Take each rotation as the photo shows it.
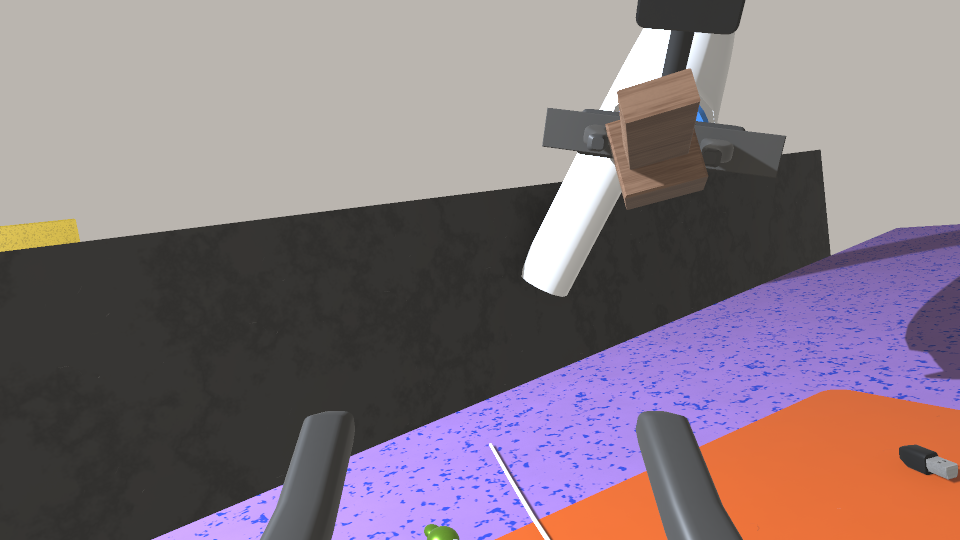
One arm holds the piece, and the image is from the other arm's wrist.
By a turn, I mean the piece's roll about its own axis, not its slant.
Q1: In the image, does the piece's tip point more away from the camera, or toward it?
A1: Toward
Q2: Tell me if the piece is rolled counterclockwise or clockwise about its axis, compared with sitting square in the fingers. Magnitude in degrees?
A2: Counterclockwise, 25°
